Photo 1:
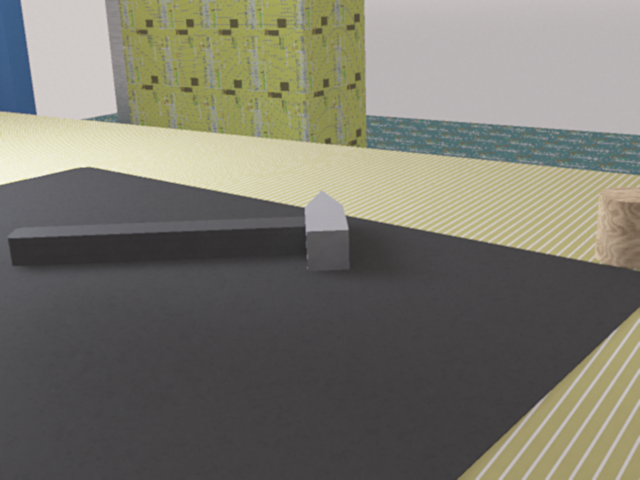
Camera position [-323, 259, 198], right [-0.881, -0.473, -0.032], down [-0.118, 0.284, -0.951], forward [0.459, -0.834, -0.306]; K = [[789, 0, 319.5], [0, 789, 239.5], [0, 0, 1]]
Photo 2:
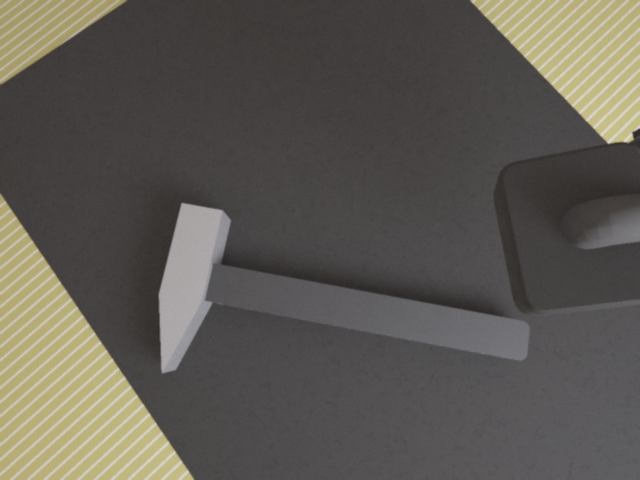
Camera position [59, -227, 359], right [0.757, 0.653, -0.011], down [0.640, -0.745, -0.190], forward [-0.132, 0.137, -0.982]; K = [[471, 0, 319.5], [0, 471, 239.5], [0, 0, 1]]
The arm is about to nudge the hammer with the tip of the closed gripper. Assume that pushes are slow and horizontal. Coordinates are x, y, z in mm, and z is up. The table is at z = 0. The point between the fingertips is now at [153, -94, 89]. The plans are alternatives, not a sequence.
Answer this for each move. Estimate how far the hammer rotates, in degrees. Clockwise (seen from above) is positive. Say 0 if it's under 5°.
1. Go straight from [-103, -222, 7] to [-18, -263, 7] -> 10
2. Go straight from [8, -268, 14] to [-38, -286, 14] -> 26
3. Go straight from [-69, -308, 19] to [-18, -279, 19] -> -26
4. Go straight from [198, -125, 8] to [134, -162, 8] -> 0
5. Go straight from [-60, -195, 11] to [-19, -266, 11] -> 0
